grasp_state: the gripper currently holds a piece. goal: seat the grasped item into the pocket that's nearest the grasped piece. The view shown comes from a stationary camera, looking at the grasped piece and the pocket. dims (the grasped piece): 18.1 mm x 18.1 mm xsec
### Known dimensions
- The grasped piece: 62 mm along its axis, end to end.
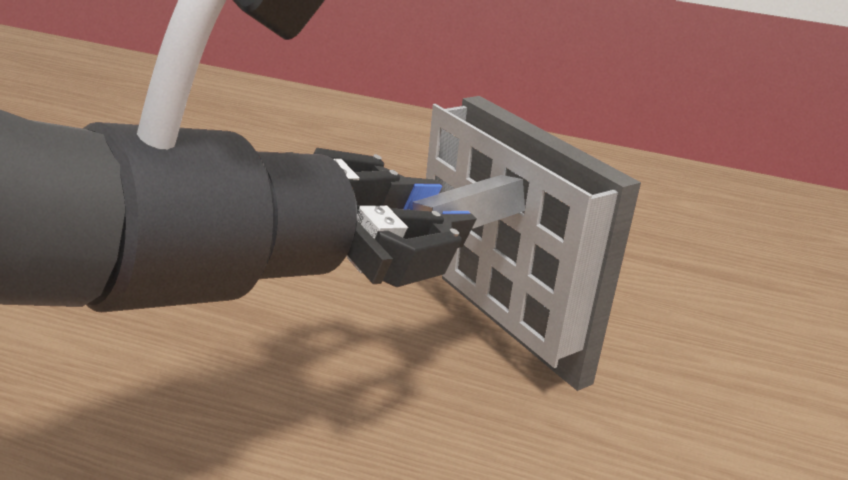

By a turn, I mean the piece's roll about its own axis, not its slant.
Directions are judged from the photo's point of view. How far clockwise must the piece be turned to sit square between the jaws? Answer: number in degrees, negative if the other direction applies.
+26.1
